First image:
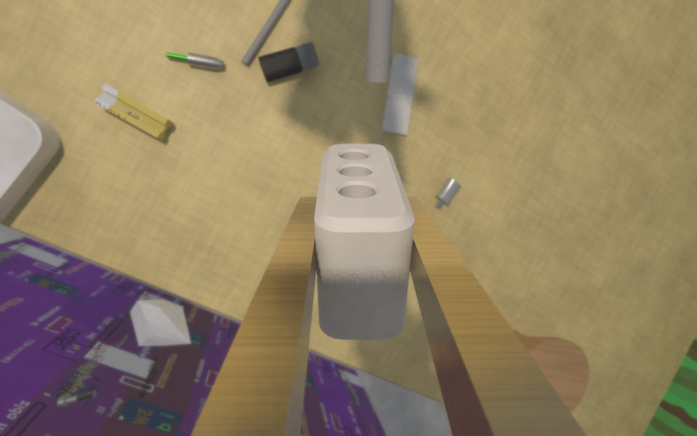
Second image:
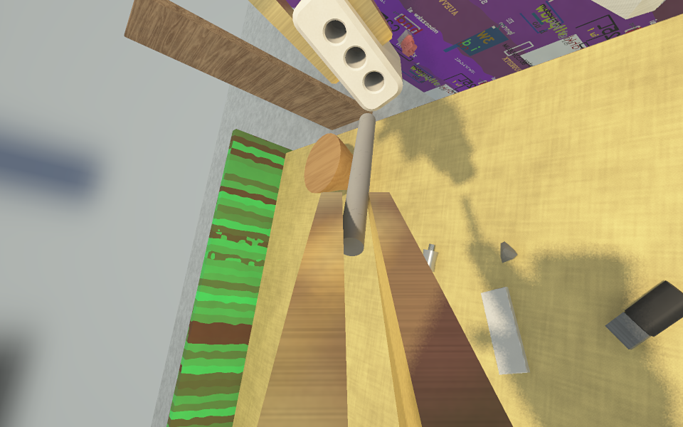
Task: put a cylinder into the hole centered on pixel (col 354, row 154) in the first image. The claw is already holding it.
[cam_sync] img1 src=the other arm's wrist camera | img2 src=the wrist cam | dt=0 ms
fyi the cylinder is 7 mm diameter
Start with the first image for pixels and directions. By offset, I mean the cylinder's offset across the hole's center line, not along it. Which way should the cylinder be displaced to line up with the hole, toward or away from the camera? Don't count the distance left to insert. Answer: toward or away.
toward
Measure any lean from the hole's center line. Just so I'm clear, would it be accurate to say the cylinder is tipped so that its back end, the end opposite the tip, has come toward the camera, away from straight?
Yes
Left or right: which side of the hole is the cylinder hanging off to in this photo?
right
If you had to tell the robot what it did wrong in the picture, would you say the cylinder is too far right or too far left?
I'd say it's too far right.
